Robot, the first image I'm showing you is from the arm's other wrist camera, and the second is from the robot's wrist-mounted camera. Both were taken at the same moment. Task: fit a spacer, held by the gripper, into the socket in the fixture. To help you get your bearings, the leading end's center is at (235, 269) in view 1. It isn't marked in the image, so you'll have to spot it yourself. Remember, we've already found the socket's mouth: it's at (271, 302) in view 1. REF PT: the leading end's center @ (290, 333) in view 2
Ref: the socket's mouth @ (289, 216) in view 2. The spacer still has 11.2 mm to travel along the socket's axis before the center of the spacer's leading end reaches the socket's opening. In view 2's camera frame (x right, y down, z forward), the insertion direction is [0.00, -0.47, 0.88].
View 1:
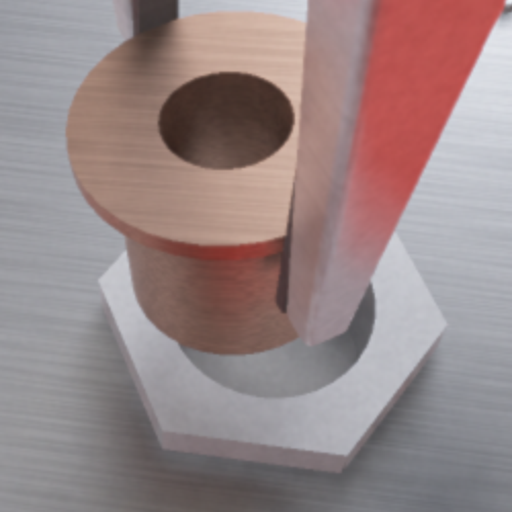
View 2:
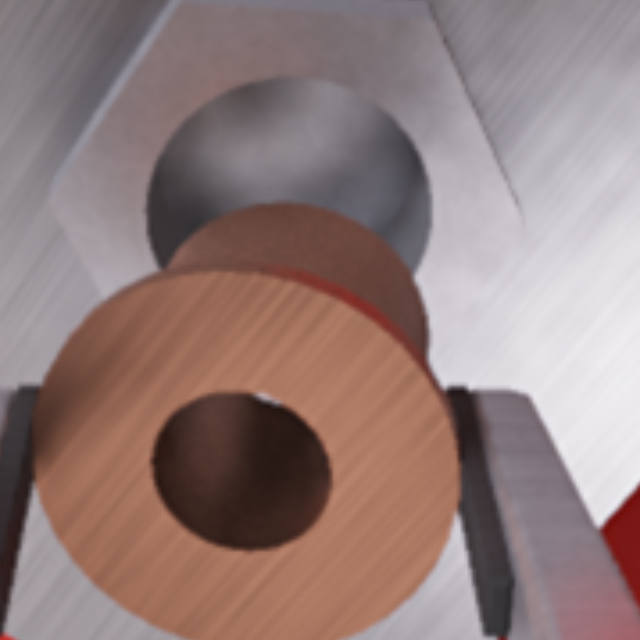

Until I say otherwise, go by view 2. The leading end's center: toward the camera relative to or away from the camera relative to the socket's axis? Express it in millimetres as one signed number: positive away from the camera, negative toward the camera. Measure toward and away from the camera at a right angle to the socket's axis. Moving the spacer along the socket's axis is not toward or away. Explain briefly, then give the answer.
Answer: View 2: leading end at (290, 333), socket at (289, 216)
View 1: leading end at (235, 269), socket at (271, 302)
Let g be the gap along the axis, d the offset away from view 2's camera, and s the offset to the right in view 2
s ≈ -0.4 mm
In view 2 it looks 8.7 mm out along the axis: 0.37 g + 0.93 d = 8.7
In view 1 it looks 2.8 mm out along the axis: 0.47 g - 0.56 d - 0.69 s = 2.8
Solving: g = 11.2 mm, d = 4.9 mm
Final answer: 4.9
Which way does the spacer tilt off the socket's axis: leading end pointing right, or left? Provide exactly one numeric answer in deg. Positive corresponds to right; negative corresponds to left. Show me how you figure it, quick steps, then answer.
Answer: Leading end at (290, 333)
20 mm back along its center line: (244, 462)
If it were straight, that would be at (297, 464)
The difference has a component of 52.9 px left
At about 15.23 px/mm, that's 52.9 / 15.23 = 3.5 mm
Its tail end leans asin(3.5 / 20) = 10° that way, so its leading end points right
Final answer: 10
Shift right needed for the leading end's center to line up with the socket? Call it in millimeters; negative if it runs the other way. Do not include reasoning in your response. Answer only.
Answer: 0.4
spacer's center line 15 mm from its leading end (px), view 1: (229, 168)
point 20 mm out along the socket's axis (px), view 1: (285, 205)
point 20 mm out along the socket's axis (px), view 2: (295, 323)
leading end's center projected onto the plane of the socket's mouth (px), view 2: (287, 274)
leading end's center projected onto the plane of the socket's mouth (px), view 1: (230, 319)
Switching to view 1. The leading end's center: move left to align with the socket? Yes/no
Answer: no
